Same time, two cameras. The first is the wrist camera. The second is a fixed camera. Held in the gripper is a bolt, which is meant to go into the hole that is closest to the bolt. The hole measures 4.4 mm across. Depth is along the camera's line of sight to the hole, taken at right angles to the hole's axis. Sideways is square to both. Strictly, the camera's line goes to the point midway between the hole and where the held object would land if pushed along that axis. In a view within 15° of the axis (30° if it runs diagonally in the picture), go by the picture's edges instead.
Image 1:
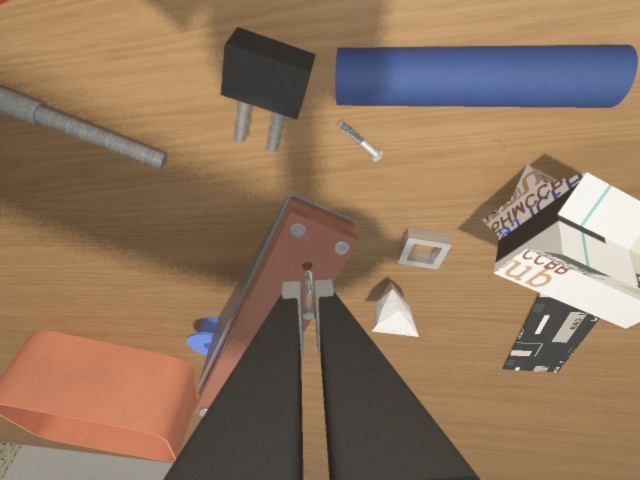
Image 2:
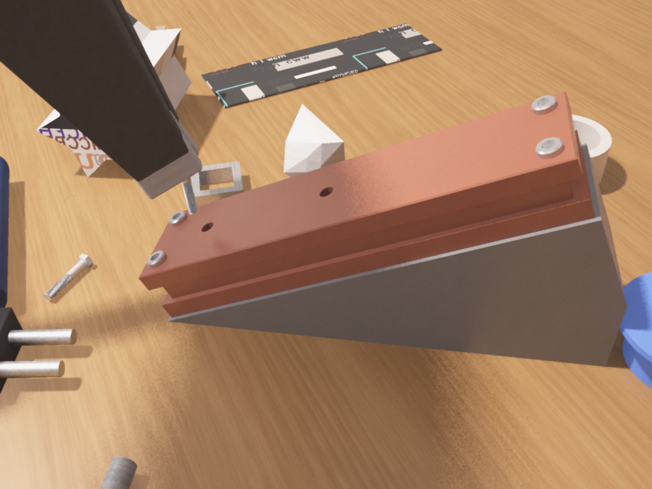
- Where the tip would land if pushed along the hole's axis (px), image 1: (308, 264)
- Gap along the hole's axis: 6.5 mm
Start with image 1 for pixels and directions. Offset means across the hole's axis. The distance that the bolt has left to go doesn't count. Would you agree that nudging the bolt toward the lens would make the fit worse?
Yes
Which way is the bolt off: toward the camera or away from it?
Toward the camera, 0.8 mm.
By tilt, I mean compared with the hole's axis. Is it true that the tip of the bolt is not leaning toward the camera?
No
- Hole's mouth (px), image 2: (207, 227)
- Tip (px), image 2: (193, 212)
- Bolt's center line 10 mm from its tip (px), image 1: (308, 293)
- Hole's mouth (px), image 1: (307, 266)
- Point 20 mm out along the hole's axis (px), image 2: (170, 176)
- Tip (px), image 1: (308, 272)
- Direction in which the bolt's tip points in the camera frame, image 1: [-0.02, -0.75, 0.67]
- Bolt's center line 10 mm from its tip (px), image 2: (186, 182)
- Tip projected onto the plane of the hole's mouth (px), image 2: (205, 227)
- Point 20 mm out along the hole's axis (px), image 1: (308, 294)
